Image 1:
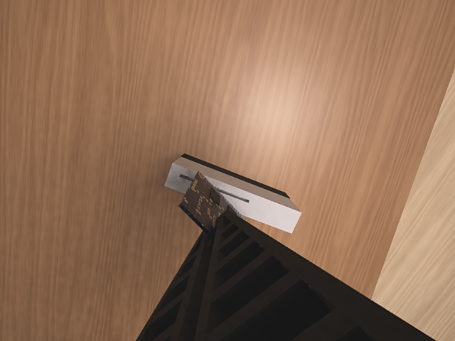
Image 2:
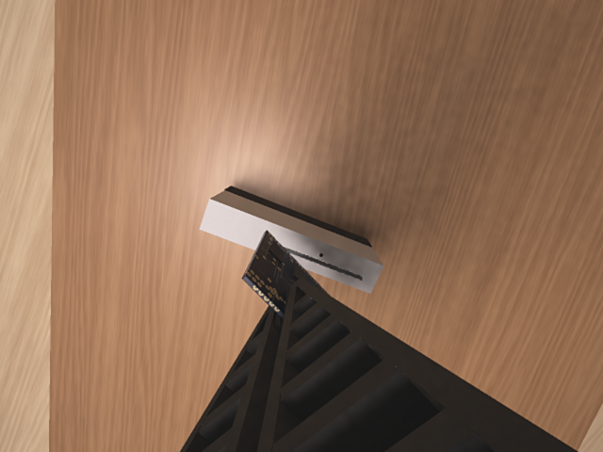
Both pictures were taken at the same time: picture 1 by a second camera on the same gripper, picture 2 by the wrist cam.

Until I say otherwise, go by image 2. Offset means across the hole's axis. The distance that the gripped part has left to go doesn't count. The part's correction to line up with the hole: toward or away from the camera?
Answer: Away

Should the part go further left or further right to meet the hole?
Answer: right

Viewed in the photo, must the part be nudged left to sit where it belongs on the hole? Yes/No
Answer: No

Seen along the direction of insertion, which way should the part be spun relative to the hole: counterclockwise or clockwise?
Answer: It should be spun counterclockwise.

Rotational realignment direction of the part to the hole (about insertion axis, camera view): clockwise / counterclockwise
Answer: counterclockwise
